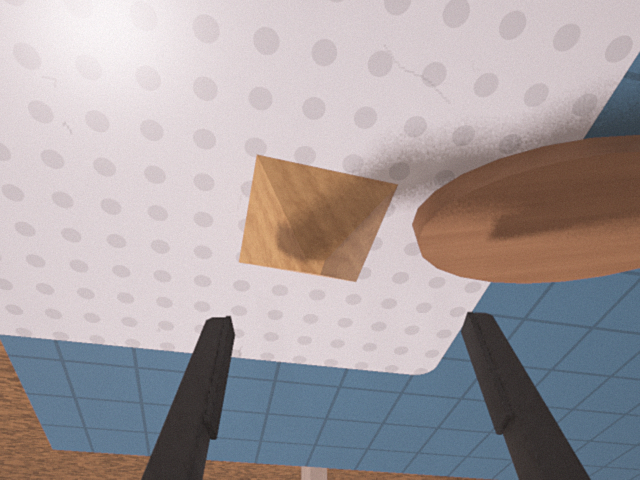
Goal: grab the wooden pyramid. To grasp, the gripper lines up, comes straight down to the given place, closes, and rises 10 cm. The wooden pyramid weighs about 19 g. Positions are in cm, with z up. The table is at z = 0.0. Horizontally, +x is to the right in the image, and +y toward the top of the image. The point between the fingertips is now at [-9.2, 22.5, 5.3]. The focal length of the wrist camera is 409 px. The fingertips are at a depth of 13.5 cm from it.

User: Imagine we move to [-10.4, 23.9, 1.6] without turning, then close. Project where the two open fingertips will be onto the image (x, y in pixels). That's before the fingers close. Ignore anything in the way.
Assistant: [211, 224] and [412, 221]

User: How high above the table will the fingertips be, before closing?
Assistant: 1.6 cm

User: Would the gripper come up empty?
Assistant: Yes

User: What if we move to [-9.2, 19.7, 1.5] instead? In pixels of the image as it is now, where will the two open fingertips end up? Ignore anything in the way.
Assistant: [254, 297] and [425, 294]

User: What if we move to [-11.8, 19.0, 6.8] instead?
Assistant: [168, 422] and [382, 418]

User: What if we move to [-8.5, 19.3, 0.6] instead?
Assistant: [271, 289] and [434, 287]

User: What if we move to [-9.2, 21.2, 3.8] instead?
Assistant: [244, 317] and [444, 313]

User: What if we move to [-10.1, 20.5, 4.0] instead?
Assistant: [222, 331] and [419, 328]

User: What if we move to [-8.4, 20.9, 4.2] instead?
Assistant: [264, 330] and [465, 326]
